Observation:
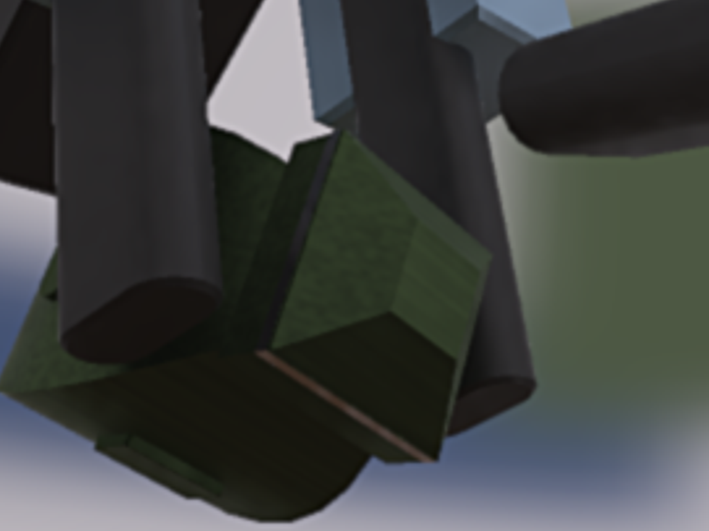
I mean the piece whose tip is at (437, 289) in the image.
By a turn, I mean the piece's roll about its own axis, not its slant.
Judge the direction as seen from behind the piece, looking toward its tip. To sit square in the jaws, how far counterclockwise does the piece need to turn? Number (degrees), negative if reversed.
-15.2
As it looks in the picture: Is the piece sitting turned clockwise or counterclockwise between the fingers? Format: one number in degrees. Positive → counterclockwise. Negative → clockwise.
-15.2
